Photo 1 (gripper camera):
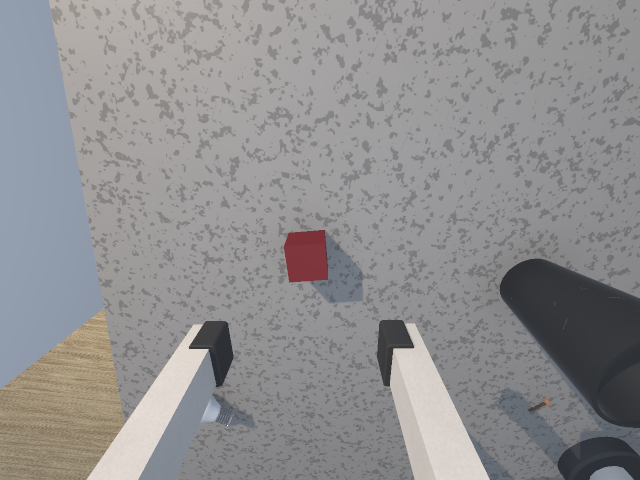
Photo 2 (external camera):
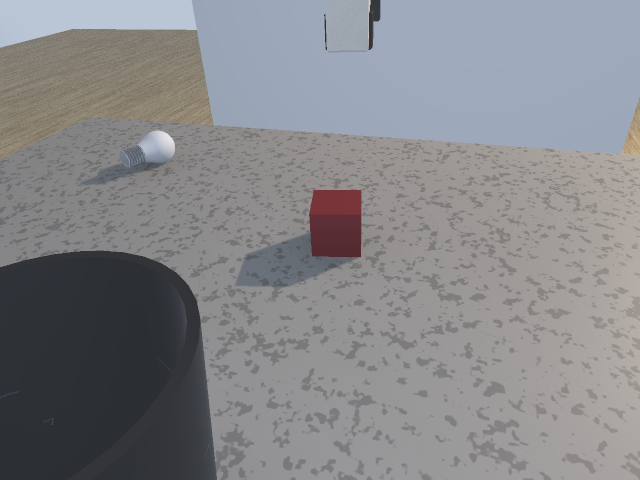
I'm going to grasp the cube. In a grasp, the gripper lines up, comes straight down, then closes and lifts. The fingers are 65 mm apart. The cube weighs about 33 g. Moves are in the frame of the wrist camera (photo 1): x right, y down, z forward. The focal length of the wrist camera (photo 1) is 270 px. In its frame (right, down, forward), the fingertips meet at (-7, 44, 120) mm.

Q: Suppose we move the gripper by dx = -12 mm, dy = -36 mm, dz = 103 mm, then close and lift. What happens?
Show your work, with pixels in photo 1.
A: Open fingertips: (257, 250) and (336, 249)
Their height above the table: 30 mm
Way in: clear.
The fingers overlap it by 3 mm from their tips.
Width at the pads: 33 mm
Once gripped, the pads press on it head-on.
Weight: about 33 g
Center of mass: (307, 255), 10 mm horizontally from the middle of where it's gripped
The pads can hold that.
Answer: It's held firmly, and lifts cleanly.

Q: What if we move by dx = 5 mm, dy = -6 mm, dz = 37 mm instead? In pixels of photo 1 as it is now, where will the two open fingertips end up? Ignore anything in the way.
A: (261, 306) and (373, 305)

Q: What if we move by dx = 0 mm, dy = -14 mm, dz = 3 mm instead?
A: (233, 306) and (376, 305)
